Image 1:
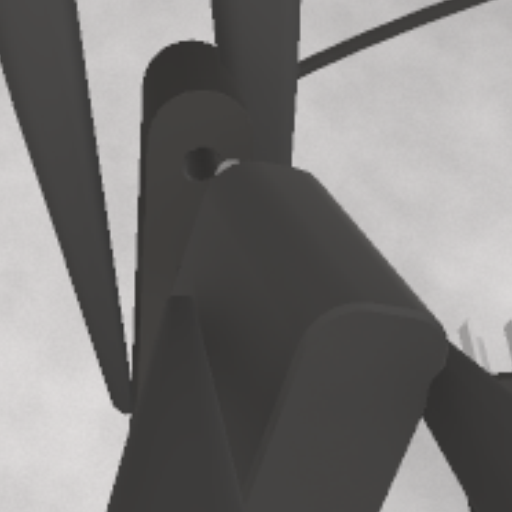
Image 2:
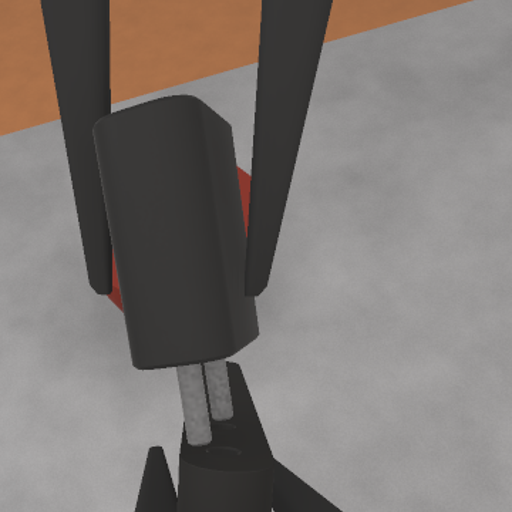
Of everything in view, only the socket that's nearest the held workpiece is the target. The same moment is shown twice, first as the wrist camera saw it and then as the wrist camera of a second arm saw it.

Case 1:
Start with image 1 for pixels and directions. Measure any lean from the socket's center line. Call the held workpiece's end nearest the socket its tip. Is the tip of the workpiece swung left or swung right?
It's swung left.
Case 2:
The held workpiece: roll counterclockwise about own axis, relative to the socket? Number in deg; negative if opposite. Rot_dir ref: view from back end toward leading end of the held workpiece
-14
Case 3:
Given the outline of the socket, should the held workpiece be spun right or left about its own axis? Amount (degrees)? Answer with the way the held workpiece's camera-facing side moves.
Left, 14°
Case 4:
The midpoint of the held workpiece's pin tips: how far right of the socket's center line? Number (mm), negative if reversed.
2
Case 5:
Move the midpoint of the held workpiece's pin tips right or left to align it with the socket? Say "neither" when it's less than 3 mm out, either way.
neither
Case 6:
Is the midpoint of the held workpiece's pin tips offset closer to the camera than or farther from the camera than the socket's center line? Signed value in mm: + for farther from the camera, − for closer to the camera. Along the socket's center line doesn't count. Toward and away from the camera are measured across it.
1
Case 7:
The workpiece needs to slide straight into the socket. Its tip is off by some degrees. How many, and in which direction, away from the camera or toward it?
3 degrees, toward the camera.
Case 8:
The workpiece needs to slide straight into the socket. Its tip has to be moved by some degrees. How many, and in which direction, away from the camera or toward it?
3 degrees, away from the camera.
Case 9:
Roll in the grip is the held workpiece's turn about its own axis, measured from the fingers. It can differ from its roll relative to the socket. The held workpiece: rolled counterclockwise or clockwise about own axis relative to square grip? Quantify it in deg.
Clockwise, 14°
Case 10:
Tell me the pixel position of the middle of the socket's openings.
(198, 220)
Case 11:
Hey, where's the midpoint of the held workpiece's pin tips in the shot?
(211, 225)
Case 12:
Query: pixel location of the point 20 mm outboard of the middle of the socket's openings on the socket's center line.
(208, 279)
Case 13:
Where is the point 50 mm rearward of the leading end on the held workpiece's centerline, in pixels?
(321, 405)
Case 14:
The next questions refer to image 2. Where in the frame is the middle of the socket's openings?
(222, 437)
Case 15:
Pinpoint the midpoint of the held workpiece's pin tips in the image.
(212, 430)
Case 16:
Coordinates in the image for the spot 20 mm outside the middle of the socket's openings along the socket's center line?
(227, 334)
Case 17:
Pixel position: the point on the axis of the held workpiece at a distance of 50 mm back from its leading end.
(172, 164)
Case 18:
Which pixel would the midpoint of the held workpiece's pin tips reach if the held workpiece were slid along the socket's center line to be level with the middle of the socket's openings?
(212, 436)
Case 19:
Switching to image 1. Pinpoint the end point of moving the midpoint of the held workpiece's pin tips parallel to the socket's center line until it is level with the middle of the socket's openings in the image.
(210, 221)
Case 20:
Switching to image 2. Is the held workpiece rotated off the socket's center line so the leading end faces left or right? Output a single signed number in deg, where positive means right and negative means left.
11
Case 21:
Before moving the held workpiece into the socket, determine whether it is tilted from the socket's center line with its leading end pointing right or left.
Right
